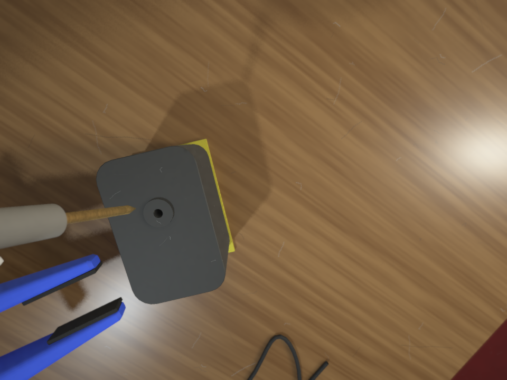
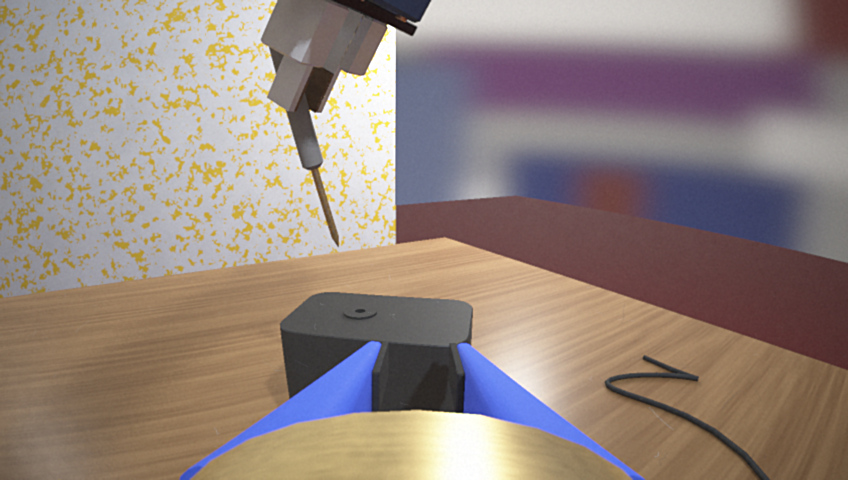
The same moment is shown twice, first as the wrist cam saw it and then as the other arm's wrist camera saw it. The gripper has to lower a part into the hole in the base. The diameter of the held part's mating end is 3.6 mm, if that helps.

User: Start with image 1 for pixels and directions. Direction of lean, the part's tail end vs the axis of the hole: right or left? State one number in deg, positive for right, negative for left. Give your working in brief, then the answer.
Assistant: Tip at (135, 208)
50 mm back along its center line: (21, 225)
If it were straight, that would be at (65, 253)
The difference has a component of 45.7 px left
At about 3.9 px/mm, that's 45.7 / 3.9 = 11.7 mm
Its tail end leans asin(11.7 / 50) = 14° that way, so its tip points right
Answer: -14

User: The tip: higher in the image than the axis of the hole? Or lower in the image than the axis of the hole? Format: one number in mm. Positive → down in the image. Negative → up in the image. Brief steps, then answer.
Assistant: Tip at (135, 208), hole at (158, 213)
Gap along the axis ≈ 30.3 mm
Pushed straight in, it lands at (156, 195)
Its miss has a component of 18.4 px up in the image
Scale that way ≈ 1.8 px/mm
Offset = 18.4 / 1.8 = 10.2 mm
Answer: -10.2

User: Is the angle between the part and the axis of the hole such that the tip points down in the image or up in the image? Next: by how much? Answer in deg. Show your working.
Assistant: Tip at (135, 208)
50 mm back along its center line: (21, 225)
If it were straight, that would be at (65, 253)
The difference has a component of 26.8 px up in the image
At about 3.65 px/mm, that's 26.8 / 3.65 = 7.3 mm
Its tail end leans asin(7.3 / 50) = 8° that way, so its tip points down in the image
Answer: 8° down
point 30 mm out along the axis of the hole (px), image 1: (138, 230)
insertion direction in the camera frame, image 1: [-0.04, -0.17, 0.98]
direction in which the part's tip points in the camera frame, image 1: [0.20, -0.02, 0.98]
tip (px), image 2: (338, 247)
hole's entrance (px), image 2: (360, 310)
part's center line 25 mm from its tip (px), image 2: (322, 197)
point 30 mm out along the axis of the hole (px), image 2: (357, 249)
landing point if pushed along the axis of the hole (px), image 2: (341, 307)

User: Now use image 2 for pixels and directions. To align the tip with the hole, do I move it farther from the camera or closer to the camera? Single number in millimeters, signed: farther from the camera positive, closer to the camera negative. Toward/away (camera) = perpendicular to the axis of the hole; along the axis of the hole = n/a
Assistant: -5.0

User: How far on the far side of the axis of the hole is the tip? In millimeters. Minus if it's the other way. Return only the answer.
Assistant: +5.0
